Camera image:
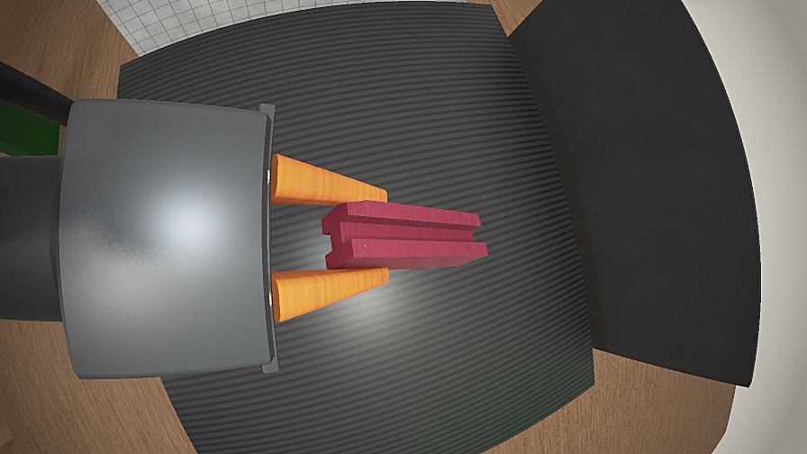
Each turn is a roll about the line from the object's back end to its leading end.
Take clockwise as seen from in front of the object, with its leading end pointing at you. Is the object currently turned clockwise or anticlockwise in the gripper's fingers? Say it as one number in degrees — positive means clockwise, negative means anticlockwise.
+18
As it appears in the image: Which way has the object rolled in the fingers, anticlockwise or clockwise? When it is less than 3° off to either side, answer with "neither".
anticlockwise
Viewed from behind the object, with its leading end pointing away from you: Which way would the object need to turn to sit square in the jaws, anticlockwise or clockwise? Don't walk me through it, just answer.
clockwise
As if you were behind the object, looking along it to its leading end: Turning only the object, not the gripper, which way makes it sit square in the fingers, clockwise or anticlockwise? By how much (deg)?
18° clockwise
